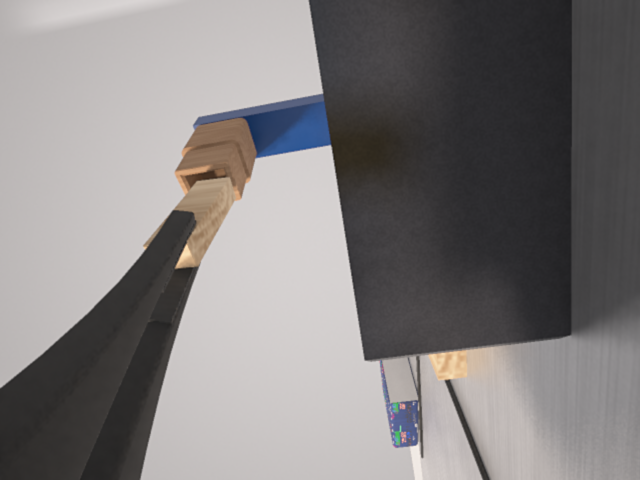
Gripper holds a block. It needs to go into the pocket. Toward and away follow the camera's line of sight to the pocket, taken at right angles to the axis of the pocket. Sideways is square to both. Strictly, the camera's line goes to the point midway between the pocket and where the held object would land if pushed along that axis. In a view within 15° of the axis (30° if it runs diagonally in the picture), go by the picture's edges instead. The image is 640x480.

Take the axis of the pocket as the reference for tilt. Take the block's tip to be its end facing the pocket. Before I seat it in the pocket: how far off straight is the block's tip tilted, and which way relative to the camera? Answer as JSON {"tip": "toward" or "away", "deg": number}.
{"tip": "away", "deg": 2.9}

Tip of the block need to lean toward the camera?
Yes

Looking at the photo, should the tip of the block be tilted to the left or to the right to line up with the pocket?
To the left.

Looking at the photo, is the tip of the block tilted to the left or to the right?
To the right.

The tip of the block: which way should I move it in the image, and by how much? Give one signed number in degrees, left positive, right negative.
7.1°

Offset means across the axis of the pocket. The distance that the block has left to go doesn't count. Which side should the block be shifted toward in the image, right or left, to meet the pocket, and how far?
Left, 3.9 mm

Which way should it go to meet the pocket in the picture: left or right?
Left

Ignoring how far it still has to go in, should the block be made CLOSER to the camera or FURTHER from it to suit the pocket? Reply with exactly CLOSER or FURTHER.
FURTHER

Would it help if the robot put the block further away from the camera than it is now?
Yes

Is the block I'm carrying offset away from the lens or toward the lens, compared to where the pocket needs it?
It's offset toward the lens.

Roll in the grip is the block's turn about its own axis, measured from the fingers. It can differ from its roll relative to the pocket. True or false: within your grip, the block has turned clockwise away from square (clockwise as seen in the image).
False

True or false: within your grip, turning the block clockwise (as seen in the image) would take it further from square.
False
